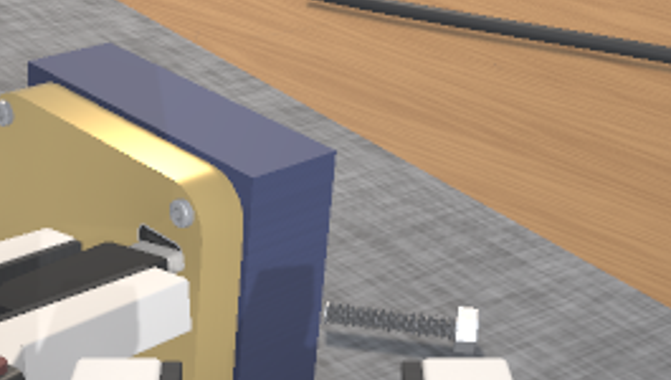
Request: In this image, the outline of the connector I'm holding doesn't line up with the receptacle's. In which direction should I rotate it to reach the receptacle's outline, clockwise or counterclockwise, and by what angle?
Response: Clockwise, 10°.

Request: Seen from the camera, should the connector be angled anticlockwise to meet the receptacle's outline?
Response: No

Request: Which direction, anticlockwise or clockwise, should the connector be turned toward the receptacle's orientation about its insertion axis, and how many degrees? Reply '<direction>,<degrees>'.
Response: clockwise,10

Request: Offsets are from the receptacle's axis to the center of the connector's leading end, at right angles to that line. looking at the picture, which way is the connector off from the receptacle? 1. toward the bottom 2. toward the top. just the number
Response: 1

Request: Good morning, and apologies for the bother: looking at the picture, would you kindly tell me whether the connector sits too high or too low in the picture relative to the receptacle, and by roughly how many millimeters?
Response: Too low, by 1.9 mm

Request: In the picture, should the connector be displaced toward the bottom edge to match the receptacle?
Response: No

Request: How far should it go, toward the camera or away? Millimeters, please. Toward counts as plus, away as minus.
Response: -2.6 mm

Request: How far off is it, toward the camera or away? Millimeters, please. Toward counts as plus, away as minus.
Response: +2.6 mm

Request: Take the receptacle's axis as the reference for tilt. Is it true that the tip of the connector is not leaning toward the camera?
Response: Yes
